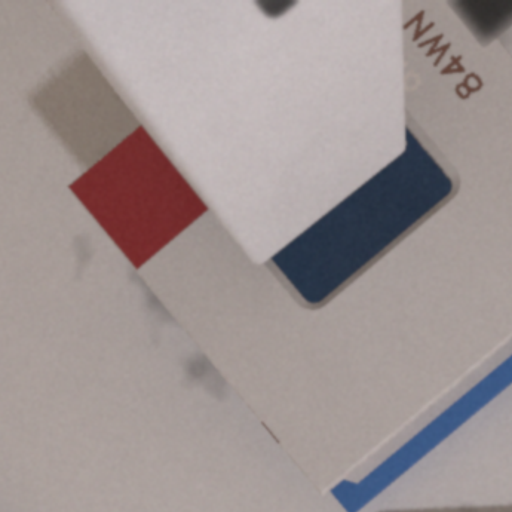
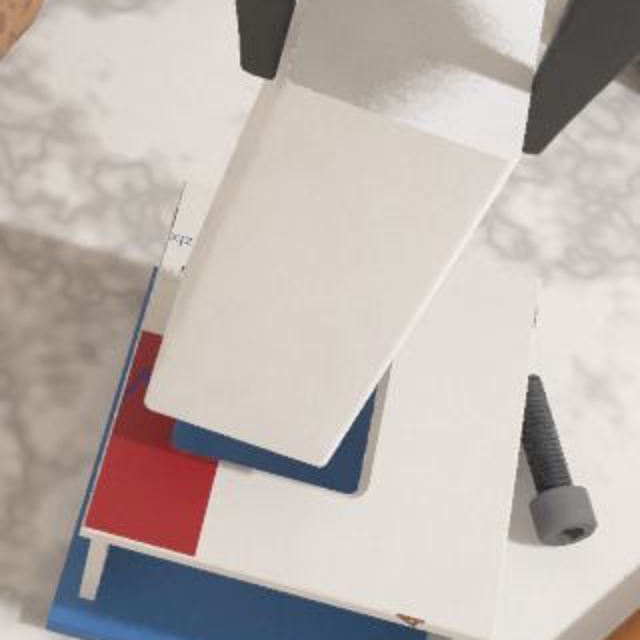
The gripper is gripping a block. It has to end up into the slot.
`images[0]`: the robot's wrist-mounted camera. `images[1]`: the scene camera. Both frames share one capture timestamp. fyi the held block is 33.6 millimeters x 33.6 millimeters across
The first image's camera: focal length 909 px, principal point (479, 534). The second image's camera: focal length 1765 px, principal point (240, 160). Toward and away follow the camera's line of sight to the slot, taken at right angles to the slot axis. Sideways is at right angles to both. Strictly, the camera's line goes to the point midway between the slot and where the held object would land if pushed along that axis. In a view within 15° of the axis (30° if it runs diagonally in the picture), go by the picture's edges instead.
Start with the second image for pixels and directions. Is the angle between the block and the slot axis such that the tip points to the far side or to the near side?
Near side
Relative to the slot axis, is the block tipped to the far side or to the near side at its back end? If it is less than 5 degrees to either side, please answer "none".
none
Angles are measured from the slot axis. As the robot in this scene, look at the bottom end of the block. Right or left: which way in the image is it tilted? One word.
left
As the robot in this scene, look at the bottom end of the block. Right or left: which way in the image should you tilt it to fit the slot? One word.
right
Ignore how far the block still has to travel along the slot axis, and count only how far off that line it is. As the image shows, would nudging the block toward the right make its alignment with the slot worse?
No
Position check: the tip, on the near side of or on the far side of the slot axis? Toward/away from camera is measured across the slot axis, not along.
Near side
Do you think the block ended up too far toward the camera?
Yes
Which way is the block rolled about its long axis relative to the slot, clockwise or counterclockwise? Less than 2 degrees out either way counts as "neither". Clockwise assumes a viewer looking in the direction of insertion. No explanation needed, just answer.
neither
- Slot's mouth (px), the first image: (322, 171)
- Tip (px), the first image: (270, 127)
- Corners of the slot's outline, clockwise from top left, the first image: (189, 160), (335, 36), (457, 183), (310, 306)
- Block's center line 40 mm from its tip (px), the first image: (220, 5)
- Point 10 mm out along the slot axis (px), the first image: (312, 149)
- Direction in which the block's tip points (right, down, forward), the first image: [-0.07, -0.06, 1.00]
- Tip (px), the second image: (254, 359)
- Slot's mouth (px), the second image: (283, 386)
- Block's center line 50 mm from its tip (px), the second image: (338, 198)
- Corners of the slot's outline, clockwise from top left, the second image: (213, 285), (389, 333), (358, 493), (170, 441)
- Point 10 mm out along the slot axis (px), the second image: (293, 358)
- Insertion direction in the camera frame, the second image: [-0.16, 0.60, 0.79]
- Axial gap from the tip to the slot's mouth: 11.4 mm
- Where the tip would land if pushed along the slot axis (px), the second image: (244, 390)
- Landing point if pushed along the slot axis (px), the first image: (285, 154)
